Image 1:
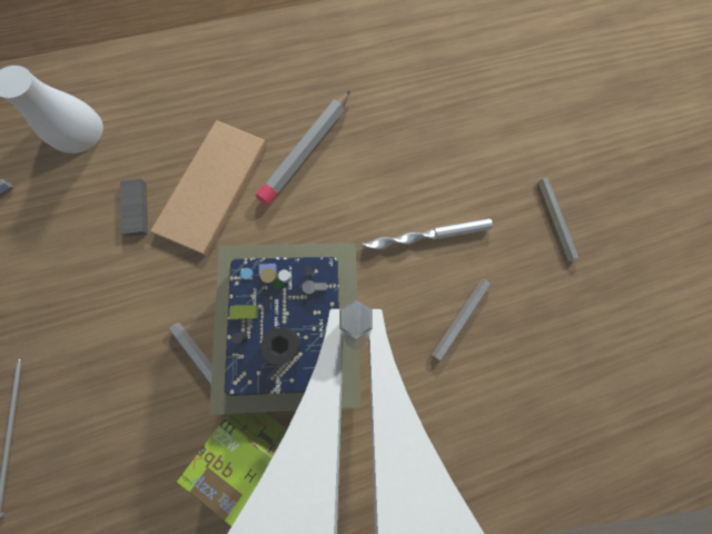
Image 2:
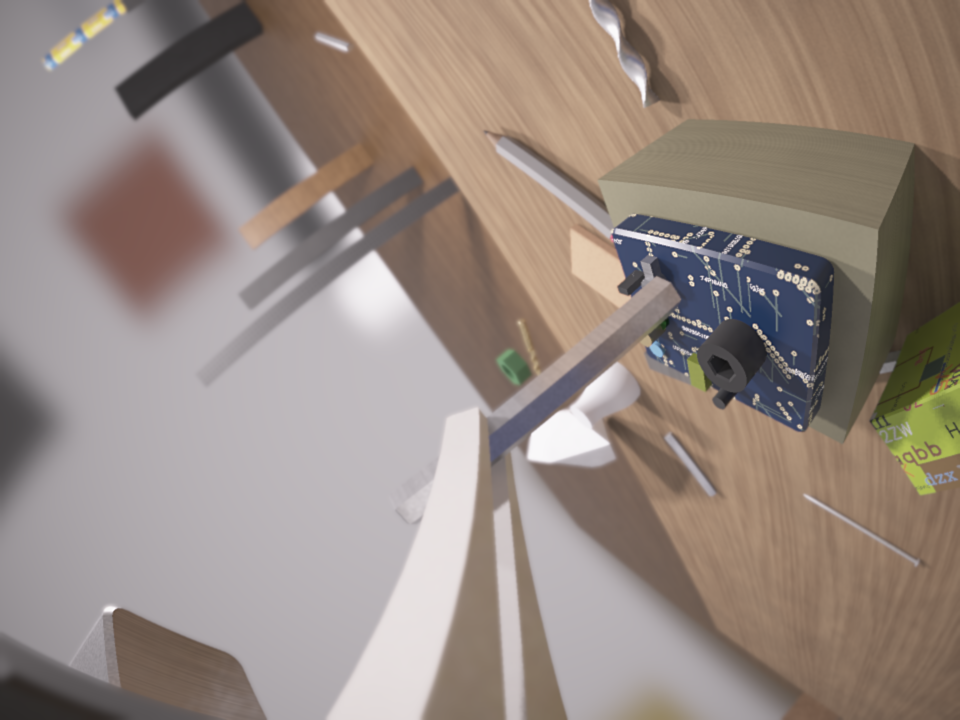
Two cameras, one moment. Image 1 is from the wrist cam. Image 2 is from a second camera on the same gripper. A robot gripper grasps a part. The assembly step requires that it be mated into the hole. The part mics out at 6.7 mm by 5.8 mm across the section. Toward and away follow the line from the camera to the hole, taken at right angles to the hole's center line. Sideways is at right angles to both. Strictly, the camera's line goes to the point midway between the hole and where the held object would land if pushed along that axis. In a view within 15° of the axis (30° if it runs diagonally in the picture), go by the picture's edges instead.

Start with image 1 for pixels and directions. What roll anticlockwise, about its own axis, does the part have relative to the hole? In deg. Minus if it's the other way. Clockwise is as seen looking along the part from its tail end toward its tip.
-2

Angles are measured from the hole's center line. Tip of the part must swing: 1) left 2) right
1

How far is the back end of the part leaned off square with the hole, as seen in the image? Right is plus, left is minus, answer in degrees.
-3°

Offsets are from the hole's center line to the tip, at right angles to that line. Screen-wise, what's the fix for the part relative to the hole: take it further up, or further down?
Take it further down on the screen.

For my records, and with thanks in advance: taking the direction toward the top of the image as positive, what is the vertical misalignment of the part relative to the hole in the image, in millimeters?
+2.0 mm

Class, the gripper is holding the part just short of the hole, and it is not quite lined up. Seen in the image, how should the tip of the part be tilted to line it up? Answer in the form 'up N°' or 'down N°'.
up 6°
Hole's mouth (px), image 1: (279, 345)
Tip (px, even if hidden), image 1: (355, 341)
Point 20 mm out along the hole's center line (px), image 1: (267, 349)
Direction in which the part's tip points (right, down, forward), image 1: [0.00, 0.30, 0.95]
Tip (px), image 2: (668, 291)
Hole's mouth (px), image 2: (721, 368)
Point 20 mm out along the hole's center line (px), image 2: (665, 431)
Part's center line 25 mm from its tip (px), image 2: (559, 385)
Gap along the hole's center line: 10.6 mm
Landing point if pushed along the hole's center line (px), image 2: (701, 258)
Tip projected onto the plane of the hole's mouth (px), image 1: (354, 340)

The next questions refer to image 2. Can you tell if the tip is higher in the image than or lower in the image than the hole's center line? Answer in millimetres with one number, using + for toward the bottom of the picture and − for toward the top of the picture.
-17.6

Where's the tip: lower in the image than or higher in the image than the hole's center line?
Higher

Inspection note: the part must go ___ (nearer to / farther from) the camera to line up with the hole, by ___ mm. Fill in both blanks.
Farther from, 22.4 mm

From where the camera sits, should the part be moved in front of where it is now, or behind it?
behind
